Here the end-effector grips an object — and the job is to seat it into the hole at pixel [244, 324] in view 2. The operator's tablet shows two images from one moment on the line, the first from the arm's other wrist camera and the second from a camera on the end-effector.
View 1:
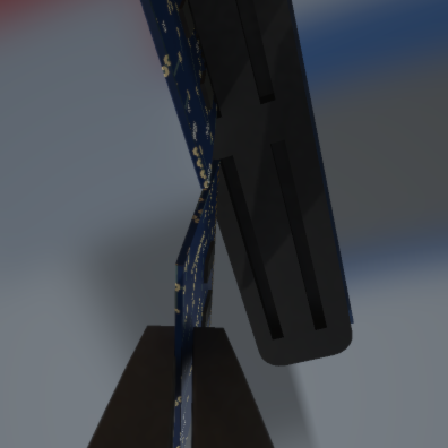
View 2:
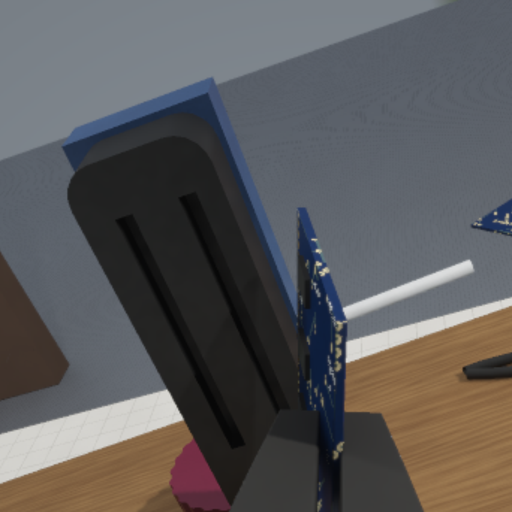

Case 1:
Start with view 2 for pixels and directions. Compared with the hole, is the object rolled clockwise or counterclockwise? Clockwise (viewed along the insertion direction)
Clockwise
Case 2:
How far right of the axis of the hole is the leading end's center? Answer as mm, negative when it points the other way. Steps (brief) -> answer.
Leading end at (301, 341), hole at (244, 324)
Gap along the axis ≈ 5.4 mm
Pushed straight in, it lands at (301, 329)
Its miss has a component of 56.6 px right
Scale that way ≈ 4.82 px/mm
Offset = 56.6 / 4.82 = 11.7 mm
Answer: +11.7
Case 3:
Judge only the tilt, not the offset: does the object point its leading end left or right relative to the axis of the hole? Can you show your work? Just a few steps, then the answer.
Leading end at (301, 341)
30 mm back along its center line: (320, 417)
If it were straight, that would be at (303, 422)
The difference has a component of 17.0 px right
At about 5.67 px/mm, that's 17.0 / 5.67 = 3.0 mm
Its rear end leans asin(3.0 / 30) = 6° that way, so its leading end points left
Answer: Left
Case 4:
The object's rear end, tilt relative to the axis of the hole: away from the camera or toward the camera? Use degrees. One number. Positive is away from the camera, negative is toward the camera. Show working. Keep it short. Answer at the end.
Leading end at (301, 341)
30 mm back along its center line: (320, 417)
If it were straight, that would be at (303, 422)
The difference has a component of 4.9 px toward the camera
At about 4.78 px/mm, that's 4.9 / 4.78 = 1.0 mm
Its rear end leans asin(1.0 / 30) = 2° that way, so its leading end points away from the camera
Answer: -2
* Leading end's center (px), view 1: (211, 260)
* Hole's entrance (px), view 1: (254, 257)
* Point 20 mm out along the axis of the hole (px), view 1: (255, 295)
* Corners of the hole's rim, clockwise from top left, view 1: (218, 159), (232, 155), (284, 337), (272, 340)
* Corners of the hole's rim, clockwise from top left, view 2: (177, 197), (195, 191), (299, 429), (284, 433)
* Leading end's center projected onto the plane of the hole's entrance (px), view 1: (212, 251)
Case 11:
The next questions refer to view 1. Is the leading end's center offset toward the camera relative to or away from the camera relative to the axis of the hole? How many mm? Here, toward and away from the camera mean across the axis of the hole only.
Toward, 1.6 mm
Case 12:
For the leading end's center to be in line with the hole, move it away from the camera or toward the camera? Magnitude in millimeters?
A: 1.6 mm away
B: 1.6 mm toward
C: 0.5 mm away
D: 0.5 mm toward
A
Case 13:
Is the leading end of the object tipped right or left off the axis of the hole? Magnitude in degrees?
Right, 6 deg
